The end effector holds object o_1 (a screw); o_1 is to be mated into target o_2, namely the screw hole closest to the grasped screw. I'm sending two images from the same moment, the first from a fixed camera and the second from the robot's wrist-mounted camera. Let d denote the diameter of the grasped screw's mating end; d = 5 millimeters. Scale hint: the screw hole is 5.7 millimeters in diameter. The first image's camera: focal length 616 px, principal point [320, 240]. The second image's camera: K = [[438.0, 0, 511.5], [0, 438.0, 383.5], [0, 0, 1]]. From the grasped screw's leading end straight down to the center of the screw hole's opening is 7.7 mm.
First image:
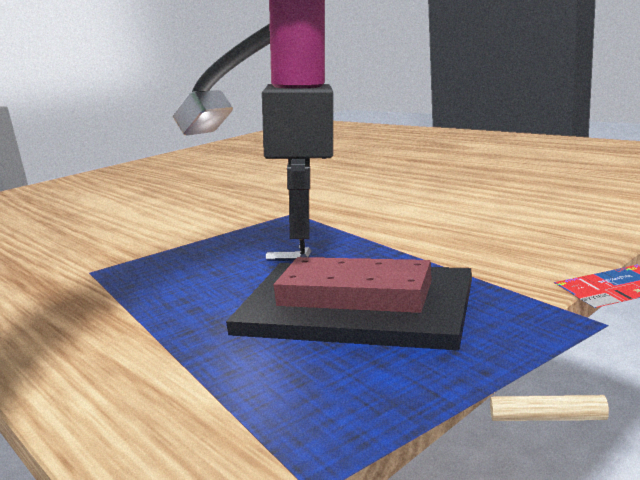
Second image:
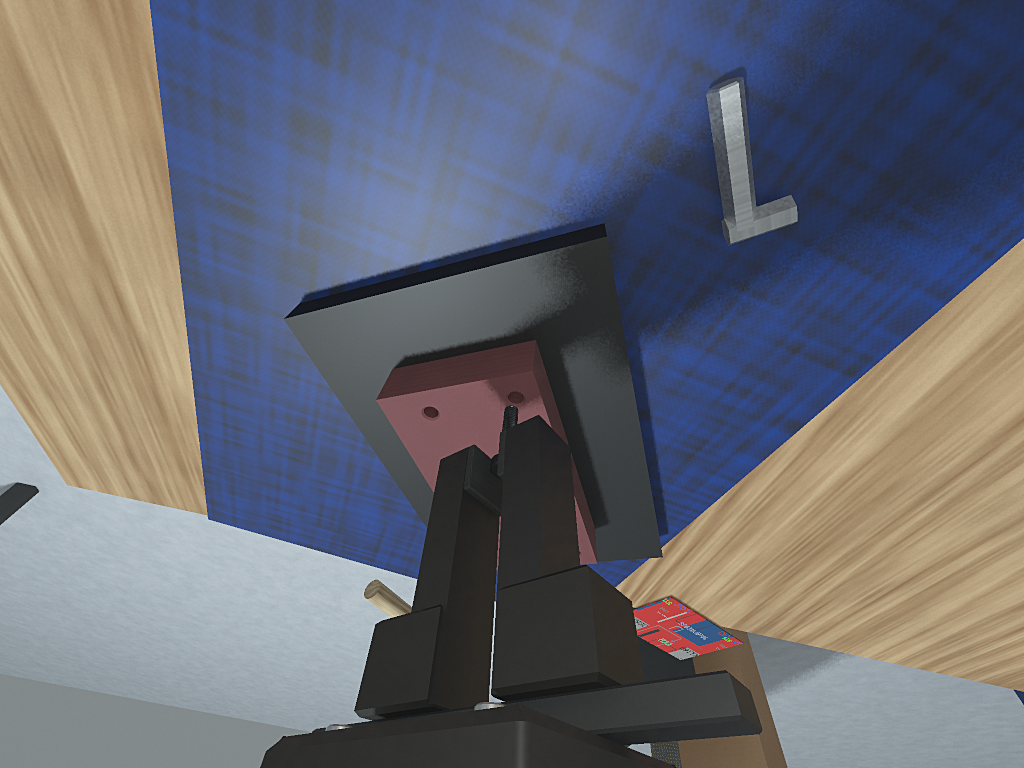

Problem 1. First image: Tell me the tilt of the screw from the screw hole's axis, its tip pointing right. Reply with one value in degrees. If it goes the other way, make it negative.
-4
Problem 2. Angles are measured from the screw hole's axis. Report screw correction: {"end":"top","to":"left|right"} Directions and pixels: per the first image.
{"end":"top","to":"left"}
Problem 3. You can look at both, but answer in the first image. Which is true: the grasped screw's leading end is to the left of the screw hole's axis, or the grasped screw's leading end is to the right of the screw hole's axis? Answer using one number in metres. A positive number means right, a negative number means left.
-0.0015
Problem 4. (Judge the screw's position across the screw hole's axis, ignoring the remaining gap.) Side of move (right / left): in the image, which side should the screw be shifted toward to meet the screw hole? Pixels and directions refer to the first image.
Right
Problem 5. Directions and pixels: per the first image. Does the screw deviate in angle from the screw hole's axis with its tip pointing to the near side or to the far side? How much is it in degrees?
0°
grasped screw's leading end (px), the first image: [302, 253]
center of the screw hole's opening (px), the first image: [305, 261]
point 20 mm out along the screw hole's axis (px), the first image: [302, 240]
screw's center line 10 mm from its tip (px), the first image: [302, 242]
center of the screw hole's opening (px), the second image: [515, 399]
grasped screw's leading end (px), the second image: [511, 410]
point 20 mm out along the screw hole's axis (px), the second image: [509, 438]
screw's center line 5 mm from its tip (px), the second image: [510, 420]
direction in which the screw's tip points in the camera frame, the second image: [0.07, -0.66, 0.75]
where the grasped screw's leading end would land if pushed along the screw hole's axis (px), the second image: [513, 396]
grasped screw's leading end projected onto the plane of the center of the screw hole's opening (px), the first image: [303, 261]
